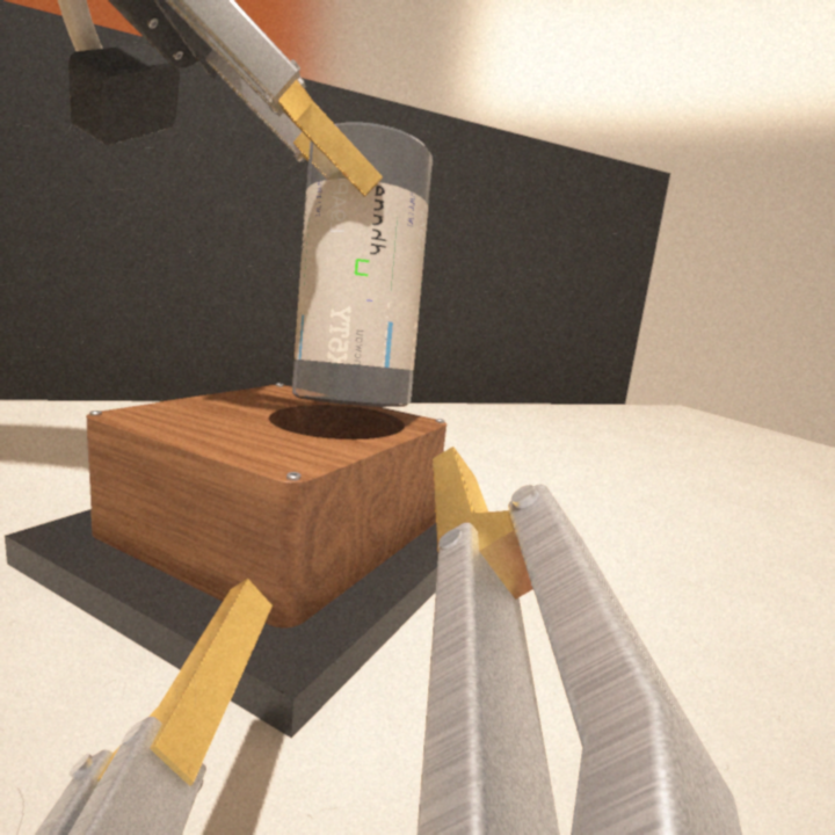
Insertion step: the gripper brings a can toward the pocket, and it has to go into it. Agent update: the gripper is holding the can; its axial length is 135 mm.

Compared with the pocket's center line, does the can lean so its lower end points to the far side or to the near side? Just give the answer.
Near side
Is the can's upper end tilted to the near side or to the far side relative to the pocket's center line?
Far side
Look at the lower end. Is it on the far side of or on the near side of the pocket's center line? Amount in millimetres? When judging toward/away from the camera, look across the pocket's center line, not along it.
Hard to tell from this view: somewhere between 1 mm to the near side and 10 mm to the far side. A closer look or another angle would help.
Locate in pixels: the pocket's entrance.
(338, 420)
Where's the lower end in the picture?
(351, 401)
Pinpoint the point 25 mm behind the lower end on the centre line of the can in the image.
(355, 356)
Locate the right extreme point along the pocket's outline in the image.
(404, 424)
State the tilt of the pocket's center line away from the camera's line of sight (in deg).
76
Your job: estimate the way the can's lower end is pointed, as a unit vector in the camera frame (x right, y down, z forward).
[-0.09, 0.99, 0.08]
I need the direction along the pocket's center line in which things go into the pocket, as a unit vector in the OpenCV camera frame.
[-0.10, 0.97, 0.23]
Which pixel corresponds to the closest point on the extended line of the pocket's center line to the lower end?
(339, 403)
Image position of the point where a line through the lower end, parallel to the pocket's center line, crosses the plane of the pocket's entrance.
(350, 418)
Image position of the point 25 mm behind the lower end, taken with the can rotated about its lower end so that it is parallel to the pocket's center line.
(354, 356)
